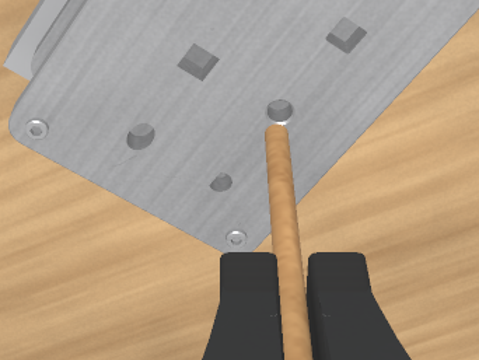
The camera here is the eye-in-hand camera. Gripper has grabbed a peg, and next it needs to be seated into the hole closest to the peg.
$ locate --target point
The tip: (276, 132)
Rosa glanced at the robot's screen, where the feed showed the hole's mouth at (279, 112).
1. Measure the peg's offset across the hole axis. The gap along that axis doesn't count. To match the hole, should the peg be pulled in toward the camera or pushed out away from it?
Pushed out
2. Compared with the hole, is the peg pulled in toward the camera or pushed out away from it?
Pulled in
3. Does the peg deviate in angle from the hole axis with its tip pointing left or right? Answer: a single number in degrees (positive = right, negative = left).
0
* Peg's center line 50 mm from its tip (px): (293, 331)
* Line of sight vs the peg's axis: 33 degrees
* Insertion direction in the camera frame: [0.00, -0.54, 0.84]
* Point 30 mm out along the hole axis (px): (289, 207)
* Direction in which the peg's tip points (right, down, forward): [0.00, -0.54, 0.84]
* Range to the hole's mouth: 17.3 cm
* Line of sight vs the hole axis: 31 degrees
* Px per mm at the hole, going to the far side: 4.5
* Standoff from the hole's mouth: 8.8 mm
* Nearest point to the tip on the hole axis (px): (282, 137)
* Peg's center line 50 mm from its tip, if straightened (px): (293, 331)
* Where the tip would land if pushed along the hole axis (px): (274, 108)
